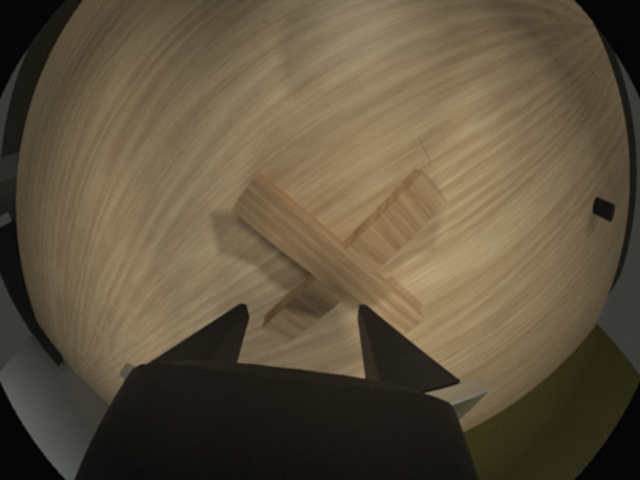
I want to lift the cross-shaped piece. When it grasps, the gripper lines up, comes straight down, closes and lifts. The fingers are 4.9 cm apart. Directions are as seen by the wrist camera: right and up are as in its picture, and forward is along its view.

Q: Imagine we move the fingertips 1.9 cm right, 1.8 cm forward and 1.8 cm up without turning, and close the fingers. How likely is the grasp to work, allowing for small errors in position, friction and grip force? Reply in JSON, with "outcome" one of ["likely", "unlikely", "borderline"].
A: {"outcome": "borderline"}
